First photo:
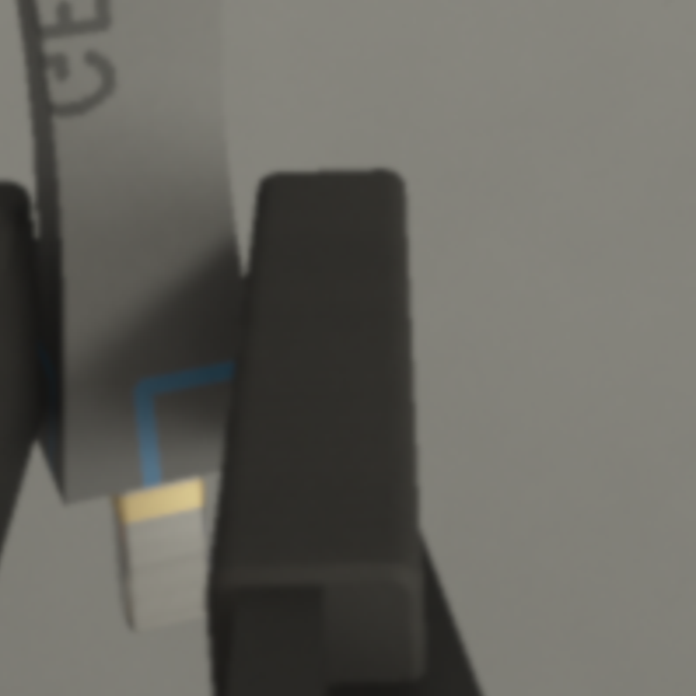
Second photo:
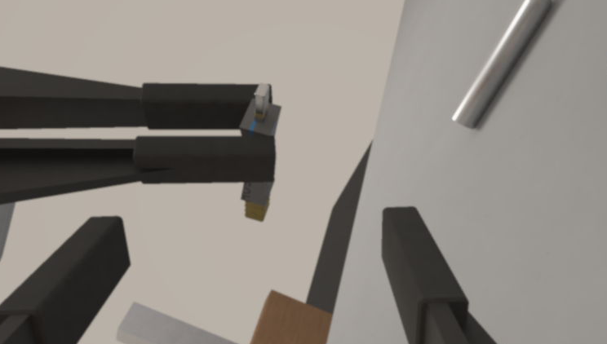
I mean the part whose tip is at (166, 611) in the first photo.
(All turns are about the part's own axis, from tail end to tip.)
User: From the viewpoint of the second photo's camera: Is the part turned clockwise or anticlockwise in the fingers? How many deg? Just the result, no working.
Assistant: clockwise, 20°

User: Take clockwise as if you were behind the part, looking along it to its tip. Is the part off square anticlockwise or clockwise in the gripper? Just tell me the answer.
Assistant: anticlockwise

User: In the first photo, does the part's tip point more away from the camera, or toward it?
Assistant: away

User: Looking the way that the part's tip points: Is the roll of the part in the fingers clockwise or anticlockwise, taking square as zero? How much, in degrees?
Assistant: anticlockwise, 20°
